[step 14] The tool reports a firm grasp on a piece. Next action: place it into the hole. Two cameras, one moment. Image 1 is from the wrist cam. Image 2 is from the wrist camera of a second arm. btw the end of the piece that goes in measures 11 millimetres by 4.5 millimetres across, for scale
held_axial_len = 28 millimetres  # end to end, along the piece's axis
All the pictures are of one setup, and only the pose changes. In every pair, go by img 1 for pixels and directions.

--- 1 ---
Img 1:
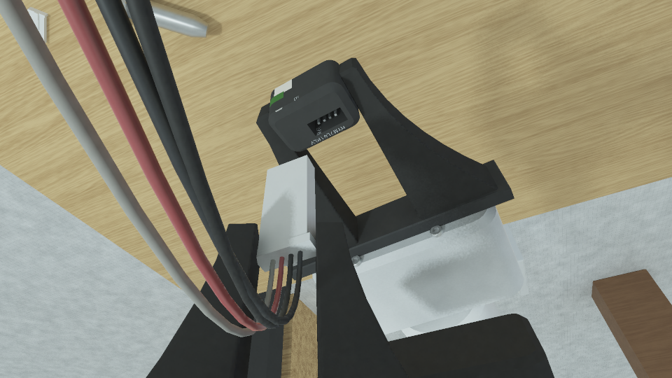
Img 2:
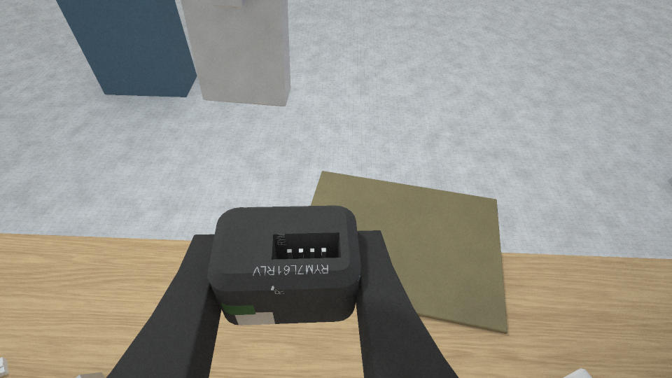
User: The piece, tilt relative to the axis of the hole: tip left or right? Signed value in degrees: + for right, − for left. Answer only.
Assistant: +0.7
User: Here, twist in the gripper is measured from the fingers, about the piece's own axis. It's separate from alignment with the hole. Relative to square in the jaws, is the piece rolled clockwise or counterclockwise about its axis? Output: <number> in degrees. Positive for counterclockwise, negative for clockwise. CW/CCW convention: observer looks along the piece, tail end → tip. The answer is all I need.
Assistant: +24.6
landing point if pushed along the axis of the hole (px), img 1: (292, 113)

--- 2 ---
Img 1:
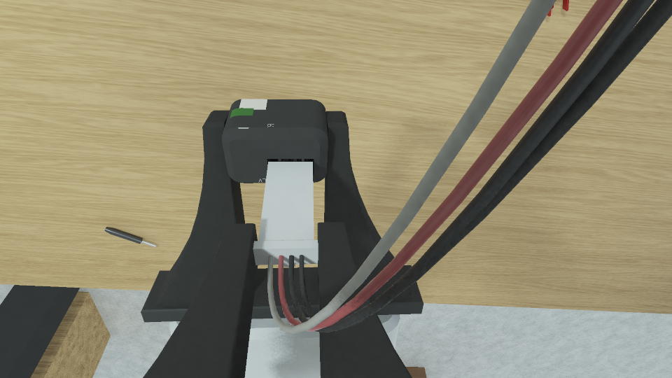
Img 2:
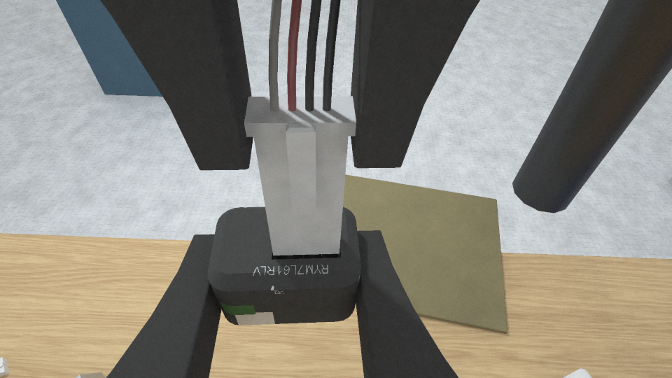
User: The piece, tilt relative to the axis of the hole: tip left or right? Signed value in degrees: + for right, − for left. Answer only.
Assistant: 0.0
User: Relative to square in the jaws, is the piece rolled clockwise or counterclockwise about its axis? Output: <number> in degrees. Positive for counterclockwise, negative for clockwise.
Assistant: 0.0
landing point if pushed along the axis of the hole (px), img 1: (291, 167)

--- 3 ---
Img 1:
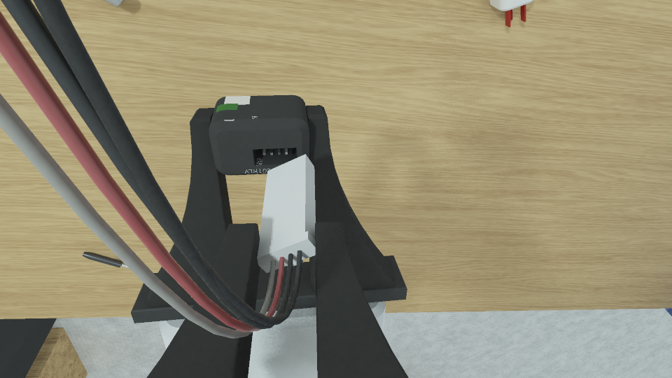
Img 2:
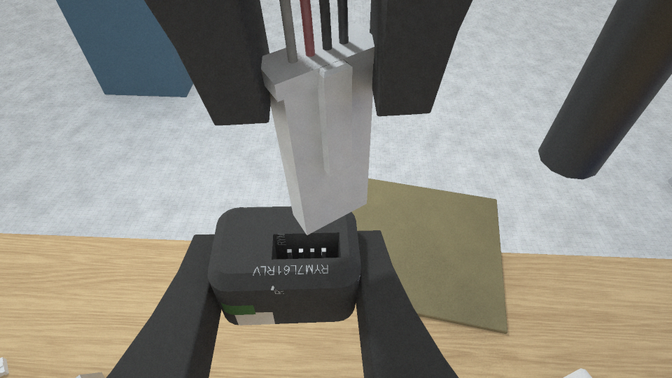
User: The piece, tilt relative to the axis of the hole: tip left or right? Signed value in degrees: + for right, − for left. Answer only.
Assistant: +3.8
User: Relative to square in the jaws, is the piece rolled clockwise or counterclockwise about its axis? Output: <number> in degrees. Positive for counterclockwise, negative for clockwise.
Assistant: +28.5
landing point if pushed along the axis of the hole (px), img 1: (290, 151)

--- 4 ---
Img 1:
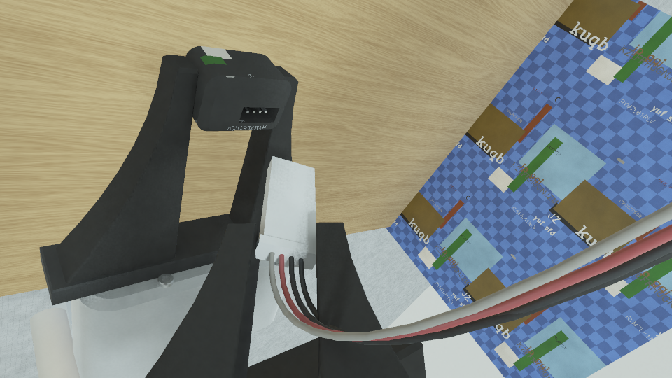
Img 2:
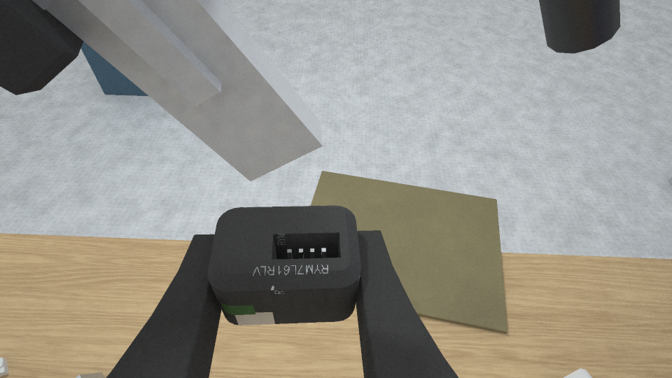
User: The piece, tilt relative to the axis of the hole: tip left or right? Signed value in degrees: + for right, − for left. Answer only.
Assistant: +22.6
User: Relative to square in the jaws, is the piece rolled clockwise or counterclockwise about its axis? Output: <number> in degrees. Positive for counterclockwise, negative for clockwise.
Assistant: -20.8
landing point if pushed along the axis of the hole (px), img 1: (252, 115)
